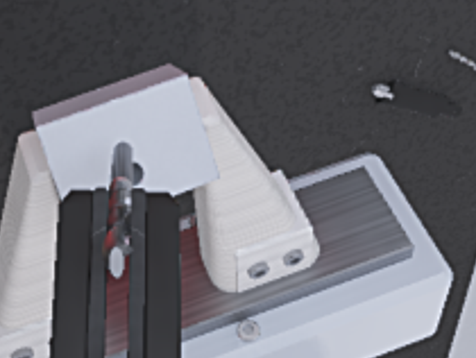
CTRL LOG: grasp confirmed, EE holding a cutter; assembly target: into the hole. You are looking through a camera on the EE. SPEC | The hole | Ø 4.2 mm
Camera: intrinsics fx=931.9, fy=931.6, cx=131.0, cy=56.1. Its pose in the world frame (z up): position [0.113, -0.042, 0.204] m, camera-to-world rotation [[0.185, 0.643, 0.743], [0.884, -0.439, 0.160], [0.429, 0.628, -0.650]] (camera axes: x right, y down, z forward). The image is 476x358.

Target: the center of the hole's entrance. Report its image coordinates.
[131, 174]

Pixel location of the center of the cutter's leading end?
[123, 151]

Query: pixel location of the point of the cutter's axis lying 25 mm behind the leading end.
[120, 192]

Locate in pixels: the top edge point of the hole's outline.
[131, 161]

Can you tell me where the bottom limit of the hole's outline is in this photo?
[131, 187]

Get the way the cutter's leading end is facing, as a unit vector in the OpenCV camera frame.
[0.00, -0.10, 0.99]

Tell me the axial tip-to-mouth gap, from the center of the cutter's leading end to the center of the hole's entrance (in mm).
10.8

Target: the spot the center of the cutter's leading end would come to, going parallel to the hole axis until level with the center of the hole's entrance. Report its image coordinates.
[114, 138]

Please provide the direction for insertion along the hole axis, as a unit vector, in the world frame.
[0.64, 0.07, -0.76]

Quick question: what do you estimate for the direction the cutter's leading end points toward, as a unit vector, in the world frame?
[0.67, 0.21, -0.71]

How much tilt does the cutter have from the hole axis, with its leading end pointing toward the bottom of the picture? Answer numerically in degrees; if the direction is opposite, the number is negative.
0

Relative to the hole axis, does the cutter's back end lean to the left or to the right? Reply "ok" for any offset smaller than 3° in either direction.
Left

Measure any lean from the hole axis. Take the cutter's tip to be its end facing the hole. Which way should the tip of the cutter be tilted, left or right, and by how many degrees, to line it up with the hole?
Left, 8 degrees

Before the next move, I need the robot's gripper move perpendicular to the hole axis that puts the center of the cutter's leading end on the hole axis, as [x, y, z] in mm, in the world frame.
[5.1, -0.1, 4.3]

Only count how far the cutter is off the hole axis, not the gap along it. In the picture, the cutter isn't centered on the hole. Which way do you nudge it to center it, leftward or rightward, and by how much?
Rightward, 2.8 mm

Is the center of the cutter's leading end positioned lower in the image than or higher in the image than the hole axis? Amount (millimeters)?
6.1 mm higher

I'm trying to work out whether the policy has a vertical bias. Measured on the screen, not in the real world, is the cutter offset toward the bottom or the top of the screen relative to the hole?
Top
